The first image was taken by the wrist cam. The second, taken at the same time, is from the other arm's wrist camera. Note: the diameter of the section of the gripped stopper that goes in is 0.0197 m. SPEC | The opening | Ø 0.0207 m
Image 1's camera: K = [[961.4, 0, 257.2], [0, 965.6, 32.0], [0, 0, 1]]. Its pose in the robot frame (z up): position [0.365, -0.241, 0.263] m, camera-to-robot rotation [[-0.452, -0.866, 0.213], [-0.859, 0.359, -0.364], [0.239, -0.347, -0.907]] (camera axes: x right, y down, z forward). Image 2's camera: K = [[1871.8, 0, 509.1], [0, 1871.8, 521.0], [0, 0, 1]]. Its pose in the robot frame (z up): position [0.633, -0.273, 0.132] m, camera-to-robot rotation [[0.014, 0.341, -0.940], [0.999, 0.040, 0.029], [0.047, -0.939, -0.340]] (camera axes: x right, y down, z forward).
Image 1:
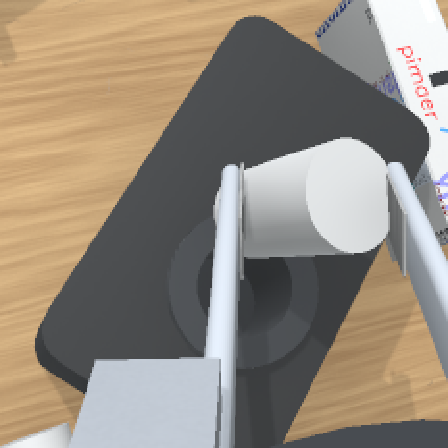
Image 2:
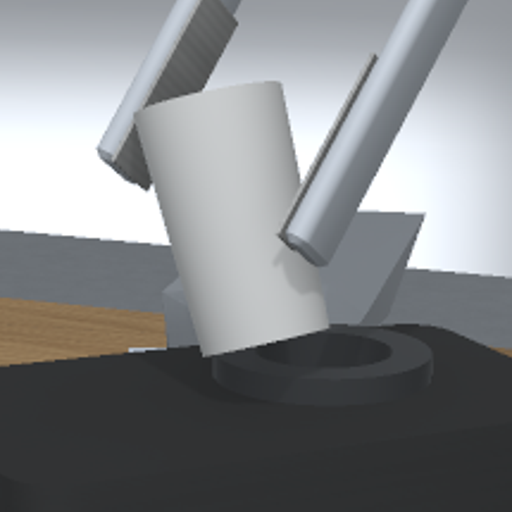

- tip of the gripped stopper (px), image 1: (251, 213)
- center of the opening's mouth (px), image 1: (245, 286)
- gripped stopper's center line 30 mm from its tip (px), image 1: (337, 197)
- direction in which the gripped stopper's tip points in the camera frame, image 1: [-0.54, 0.25, 0.80]
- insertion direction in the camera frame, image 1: [-0.24, 0.35, 0.91]
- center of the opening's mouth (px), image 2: (323, 349)
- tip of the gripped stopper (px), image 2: (266, 342)
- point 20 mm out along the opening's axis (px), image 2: (325, 215)
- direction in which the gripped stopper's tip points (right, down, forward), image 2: [0.22, 0.97, 0.14]
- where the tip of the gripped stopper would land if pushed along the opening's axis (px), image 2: (266, 370)
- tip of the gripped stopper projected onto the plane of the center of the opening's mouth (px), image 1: (247, 217)
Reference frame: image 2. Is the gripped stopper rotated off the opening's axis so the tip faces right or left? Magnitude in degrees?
right, 14.0 degrees
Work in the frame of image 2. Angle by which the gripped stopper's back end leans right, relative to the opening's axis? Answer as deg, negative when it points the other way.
-14.0
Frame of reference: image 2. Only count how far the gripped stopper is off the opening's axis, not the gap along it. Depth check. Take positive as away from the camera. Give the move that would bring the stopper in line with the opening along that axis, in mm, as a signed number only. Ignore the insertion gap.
+12.0
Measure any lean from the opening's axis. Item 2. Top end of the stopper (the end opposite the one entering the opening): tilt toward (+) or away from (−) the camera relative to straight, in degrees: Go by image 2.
-13.2°
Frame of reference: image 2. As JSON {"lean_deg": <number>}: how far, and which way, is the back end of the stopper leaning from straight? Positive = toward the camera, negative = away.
{"lean_deg": -13.2}
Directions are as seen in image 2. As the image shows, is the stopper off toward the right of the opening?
No
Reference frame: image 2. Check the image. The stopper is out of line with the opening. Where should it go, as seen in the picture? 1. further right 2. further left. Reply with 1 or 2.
1
